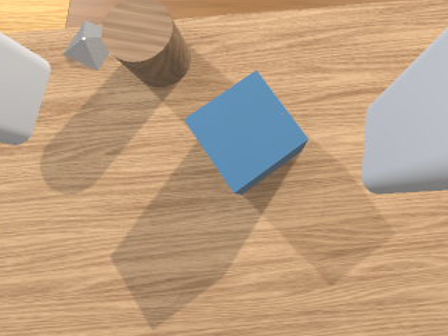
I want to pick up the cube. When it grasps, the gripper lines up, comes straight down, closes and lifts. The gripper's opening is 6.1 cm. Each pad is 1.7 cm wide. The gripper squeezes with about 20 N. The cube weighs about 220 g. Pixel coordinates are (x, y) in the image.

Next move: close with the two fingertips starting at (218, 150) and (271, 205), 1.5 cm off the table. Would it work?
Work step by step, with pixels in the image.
Way in: a finger hits the cube at (213, 131).
Answer: No
